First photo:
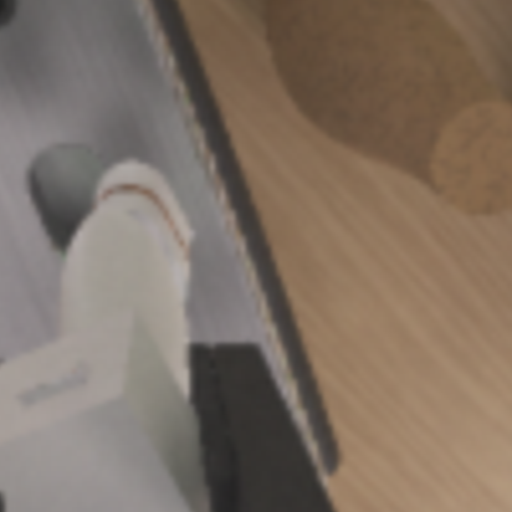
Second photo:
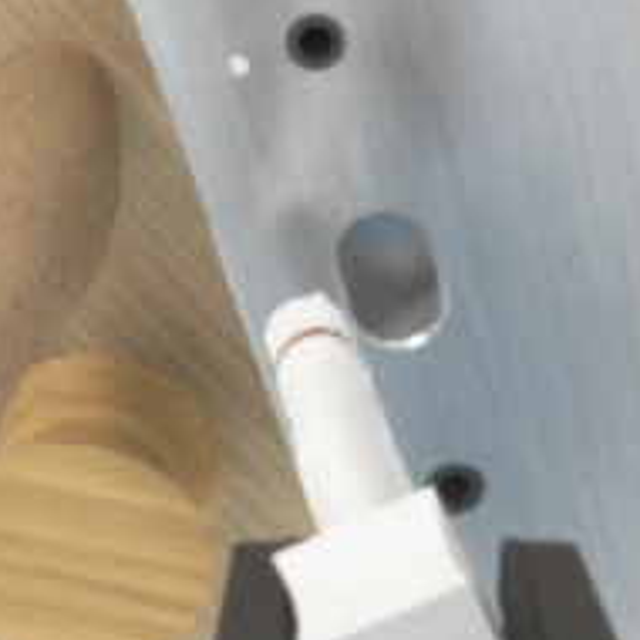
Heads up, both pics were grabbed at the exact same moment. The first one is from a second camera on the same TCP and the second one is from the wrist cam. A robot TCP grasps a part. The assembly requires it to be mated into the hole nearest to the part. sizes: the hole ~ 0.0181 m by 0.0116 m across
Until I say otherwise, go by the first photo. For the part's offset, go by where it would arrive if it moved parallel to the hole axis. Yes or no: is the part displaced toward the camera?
Yes
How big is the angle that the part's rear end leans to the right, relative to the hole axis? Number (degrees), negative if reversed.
-7
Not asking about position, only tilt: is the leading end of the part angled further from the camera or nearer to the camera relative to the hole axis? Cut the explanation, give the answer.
nearer
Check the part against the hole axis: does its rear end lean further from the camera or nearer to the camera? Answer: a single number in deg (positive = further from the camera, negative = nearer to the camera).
2
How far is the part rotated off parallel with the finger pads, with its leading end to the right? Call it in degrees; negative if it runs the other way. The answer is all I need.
8
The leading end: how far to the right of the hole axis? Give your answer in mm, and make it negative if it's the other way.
9.3
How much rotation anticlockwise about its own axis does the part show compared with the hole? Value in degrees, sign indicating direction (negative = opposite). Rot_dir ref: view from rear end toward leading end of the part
7
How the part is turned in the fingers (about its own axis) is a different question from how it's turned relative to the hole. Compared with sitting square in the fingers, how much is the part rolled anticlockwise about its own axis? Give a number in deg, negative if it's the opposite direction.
23
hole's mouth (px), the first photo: [76, 204]
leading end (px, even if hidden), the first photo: [144, 212]
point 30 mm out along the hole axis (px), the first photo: [78, 292]
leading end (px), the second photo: [316, 352]
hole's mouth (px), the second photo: [390, 280]
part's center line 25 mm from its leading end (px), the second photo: [350, 461]
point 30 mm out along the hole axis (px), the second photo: [407, 409]
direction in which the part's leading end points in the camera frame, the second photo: [-0.14, -0.48, 0.86]
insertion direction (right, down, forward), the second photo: [-0.02, -0.52, 0.85]
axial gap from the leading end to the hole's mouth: 12.5 mm
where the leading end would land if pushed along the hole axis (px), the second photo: [313, 301]
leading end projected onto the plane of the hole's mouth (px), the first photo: [139, 180]
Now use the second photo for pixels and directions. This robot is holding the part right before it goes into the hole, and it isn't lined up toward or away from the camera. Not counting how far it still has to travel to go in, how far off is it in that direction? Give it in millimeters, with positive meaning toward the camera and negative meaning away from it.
-1.9 mm
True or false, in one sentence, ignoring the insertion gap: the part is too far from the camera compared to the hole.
True, it is too far from the camera.
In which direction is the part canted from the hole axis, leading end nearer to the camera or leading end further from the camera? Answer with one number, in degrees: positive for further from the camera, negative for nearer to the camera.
1
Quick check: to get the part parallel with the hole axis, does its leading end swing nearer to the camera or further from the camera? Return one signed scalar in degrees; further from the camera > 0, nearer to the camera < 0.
-1
